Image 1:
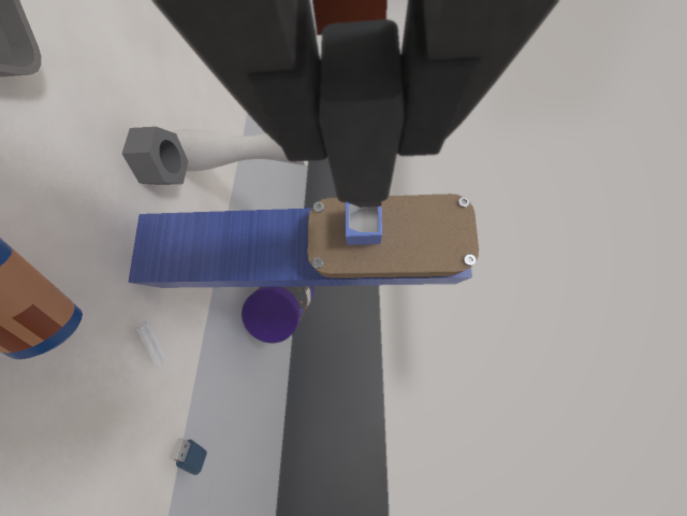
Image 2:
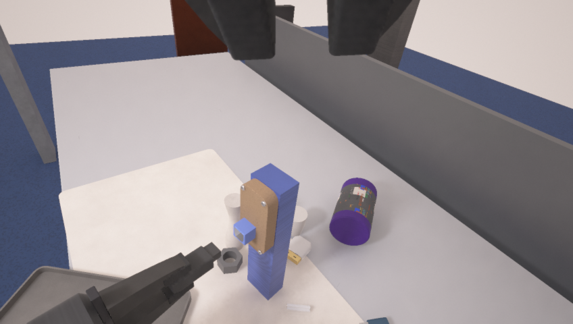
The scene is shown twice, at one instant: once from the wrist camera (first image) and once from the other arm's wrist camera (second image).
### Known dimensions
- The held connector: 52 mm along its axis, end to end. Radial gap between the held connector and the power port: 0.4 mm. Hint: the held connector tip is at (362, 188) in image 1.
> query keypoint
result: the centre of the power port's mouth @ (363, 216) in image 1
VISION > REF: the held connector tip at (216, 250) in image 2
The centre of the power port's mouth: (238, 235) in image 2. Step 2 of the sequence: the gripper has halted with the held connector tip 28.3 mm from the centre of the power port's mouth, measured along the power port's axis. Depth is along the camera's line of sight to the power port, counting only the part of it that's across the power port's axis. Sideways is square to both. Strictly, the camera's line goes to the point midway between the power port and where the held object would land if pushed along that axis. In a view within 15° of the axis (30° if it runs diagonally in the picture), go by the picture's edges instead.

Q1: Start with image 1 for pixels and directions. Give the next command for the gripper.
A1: It's lined up and straight, so slide it straight in.
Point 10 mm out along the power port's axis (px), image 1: (363, 207)
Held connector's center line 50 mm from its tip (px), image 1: (360, 70)
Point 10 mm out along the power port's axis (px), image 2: (231, 240)
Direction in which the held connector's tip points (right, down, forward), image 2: [0.69, -0.38, 0.61]
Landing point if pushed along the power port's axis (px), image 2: (238, 235)
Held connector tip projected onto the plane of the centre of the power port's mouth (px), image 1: (363, 216)
